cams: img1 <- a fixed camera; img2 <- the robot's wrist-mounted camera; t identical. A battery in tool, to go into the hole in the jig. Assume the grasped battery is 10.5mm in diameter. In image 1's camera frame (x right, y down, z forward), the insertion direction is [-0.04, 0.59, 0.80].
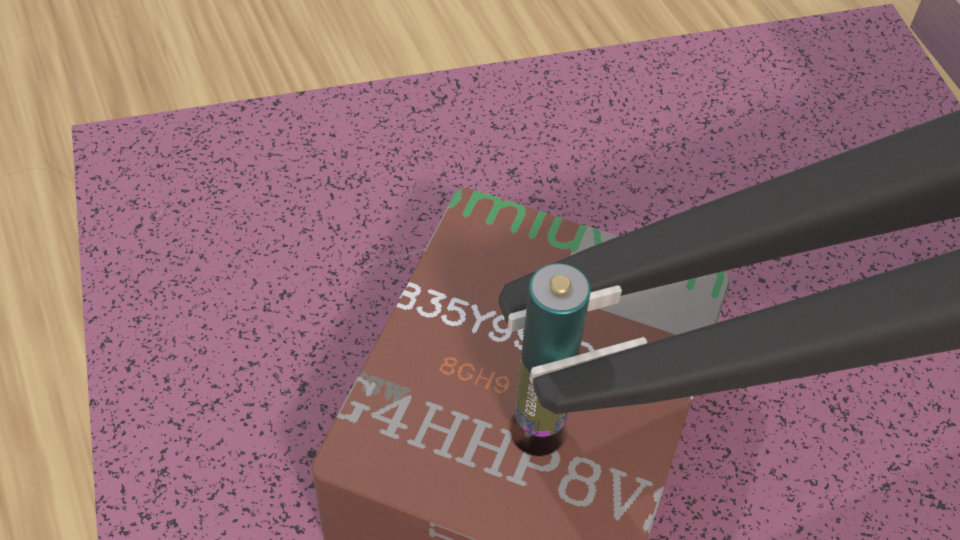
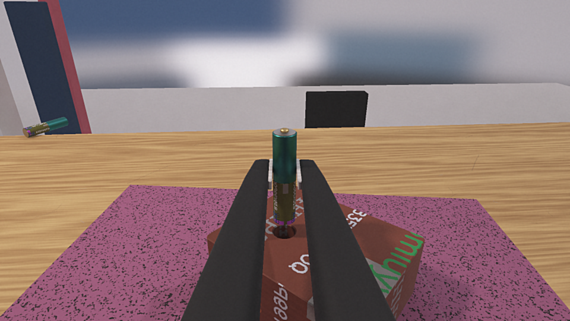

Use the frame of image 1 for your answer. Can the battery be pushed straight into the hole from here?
Yes. It's lined up and straight, so push it straight in.
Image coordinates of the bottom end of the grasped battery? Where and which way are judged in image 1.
(540, 413)
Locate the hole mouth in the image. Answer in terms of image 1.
(537, 430)
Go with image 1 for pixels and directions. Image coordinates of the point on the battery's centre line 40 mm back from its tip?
(558, 300)
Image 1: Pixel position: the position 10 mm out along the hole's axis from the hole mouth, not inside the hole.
(541, 405)
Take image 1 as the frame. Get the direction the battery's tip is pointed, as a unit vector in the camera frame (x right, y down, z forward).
[-0.03, 0.59, 0.81]
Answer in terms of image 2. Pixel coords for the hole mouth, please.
(284, 231)
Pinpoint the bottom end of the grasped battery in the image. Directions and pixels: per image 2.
(284, 219)
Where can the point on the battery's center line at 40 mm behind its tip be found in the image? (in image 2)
(284, 140)
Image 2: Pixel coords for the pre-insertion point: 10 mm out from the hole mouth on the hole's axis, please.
(284, 213)
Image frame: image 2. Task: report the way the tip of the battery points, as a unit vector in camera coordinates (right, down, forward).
[0.00, 0.91, 0.42]
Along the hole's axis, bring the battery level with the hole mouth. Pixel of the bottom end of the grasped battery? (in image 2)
(284, 231)
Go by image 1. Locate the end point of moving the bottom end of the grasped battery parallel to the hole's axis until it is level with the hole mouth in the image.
(538, 430)
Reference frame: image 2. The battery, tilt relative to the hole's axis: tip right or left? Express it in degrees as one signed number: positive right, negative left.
0
